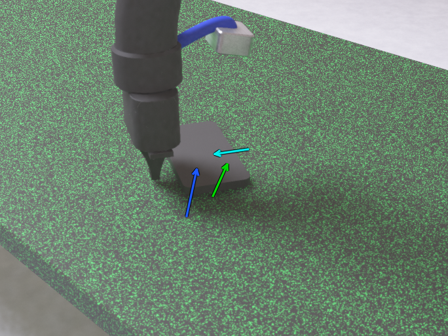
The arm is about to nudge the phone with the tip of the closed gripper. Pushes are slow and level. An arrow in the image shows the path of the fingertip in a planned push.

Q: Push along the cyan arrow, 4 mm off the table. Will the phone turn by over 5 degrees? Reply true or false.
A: false
